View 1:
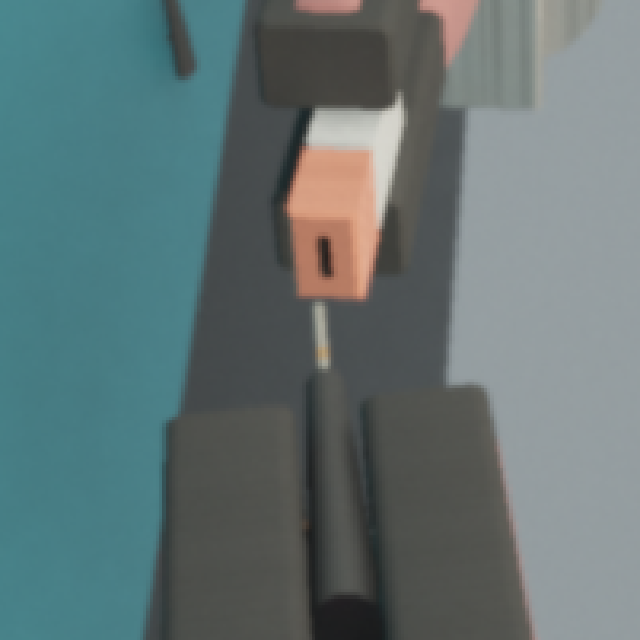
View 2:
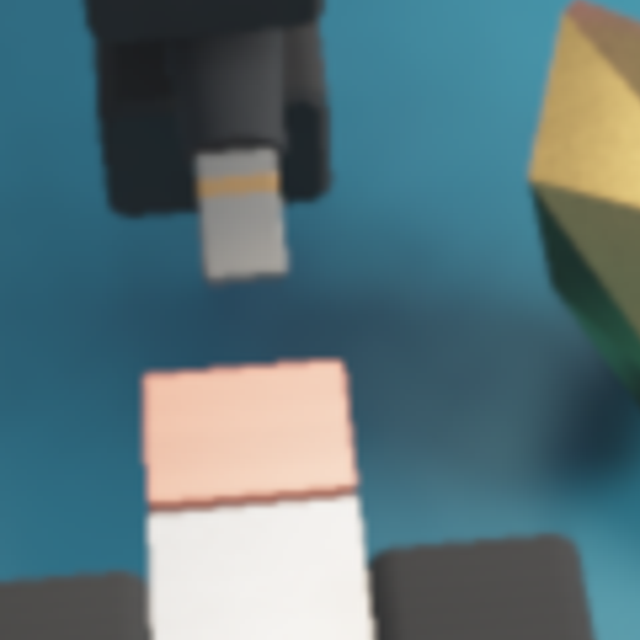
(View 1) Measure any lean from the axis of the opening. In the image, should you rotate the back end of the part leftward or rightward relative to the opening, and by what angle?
Leftward, 12.4°

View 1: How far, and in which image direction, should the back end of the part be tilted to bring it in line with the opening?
12.4° to the left

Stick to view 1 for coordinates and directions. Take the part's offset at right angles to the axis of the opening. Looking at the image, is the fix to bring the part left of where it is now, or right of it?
The fix is to bring it left.
